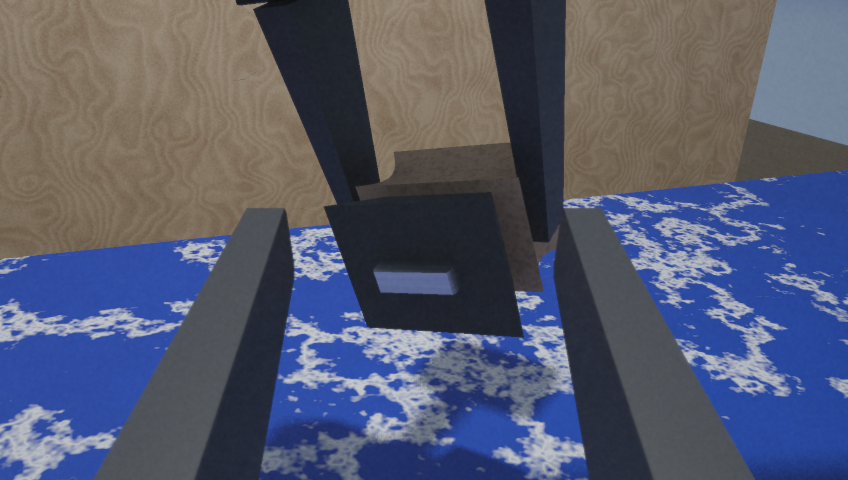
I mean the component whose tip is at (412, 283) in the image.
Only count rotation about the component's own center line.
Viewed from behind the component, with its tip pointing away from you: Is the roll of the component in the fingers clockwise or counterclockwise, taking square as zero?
clockwise
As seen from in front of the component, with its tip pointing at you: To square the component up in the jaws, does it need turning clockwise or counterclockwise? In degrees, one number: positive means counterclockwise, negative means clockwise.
-5
